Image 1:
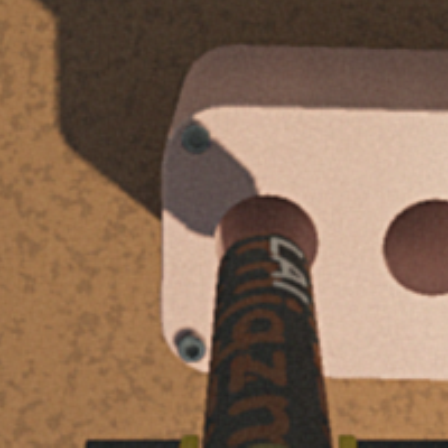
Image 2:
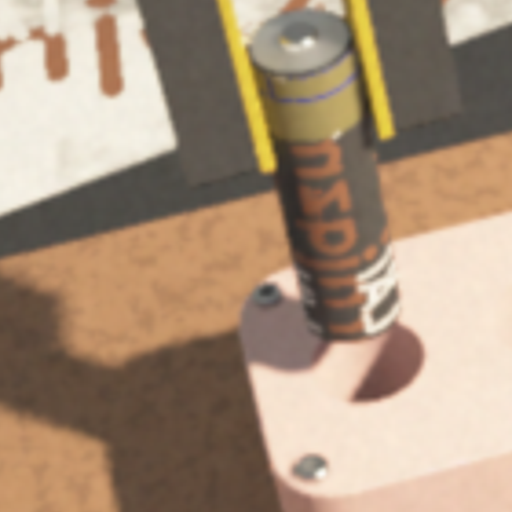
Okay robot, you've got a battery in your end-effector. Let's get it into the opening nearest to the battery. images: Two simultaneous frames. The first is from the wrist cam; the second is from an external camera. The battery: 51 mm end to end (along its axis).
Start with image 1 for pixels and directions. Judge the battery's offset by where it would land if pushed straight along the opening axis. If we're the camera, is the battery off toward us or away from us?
toward us
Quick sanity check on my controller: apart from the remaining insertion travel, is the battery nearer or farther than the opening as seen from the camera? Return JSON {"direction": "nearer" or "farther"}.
{"direction": "nearer"}
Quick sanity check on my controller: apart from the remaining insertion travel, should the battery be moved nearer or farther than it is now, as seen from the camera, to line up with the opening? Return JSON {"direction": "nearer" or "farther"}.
{"direction": "farther"}
